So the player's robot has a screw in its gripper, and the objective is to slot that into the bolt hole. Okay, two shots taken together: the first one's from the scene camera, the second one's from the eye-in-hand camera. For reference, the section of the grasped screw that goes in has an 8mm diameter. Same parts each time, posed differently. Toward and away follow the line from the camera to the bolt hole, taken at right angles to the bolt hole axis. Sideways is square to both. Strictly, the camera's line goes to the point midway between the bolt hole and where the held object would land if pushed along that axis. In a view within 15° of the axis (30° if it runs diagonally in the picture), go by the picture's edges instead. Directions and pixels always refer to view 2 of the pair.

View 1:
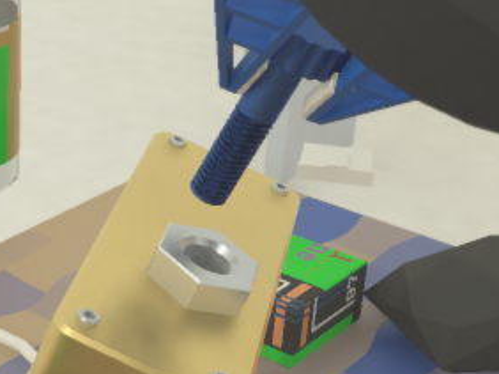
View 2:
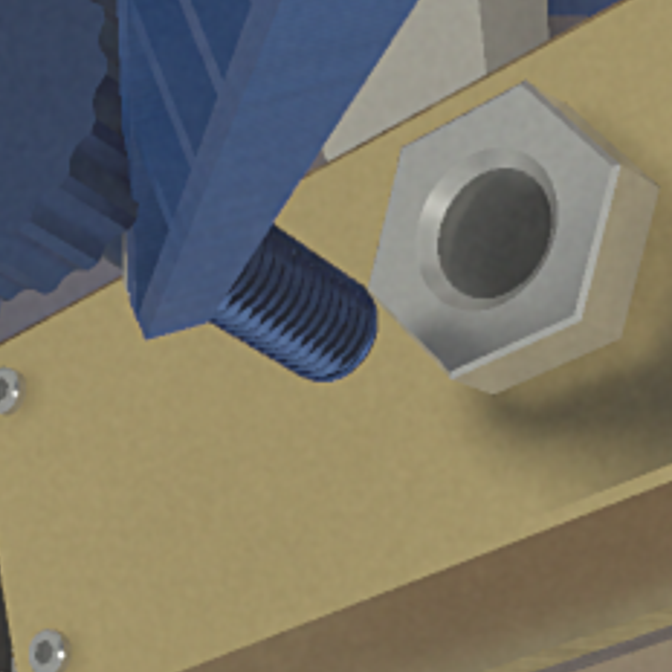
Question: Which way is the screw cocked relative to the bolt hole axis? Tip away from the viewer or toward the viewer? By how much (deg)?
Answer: away, 2 deg
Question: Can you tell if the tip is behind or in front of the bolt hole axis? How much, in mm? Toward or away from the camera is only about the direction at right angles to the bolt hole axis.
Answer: behind, 4.2 mm
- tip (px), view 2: (333,332)
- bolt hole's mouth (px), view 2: (485,229)
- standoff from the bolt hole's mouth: 6.5 mm

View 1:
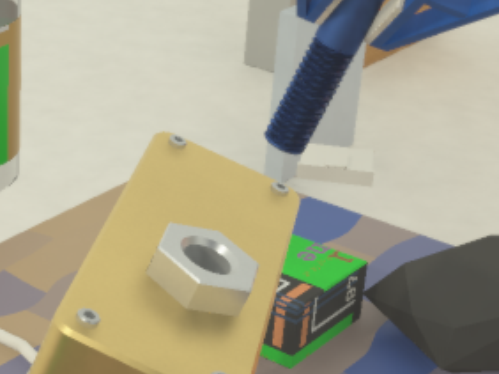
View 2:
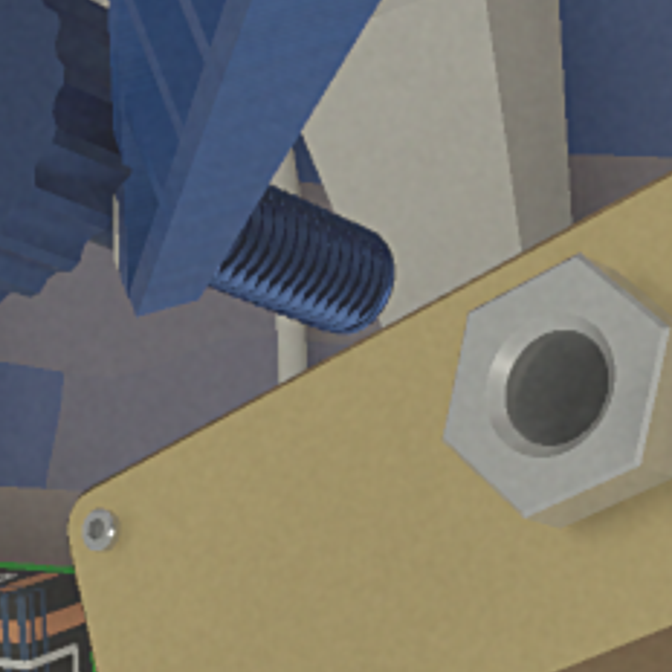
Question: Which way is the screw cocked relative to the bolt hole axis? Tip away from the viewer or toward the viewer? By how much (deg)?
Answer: toward, 1 deg
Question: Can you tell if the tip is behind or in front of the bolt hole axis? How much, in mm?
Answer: behind, 2.2 mm
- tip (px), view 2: (352,282)
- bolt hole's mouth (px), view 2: (549,385)
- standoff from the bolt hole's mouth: 26.4 mm
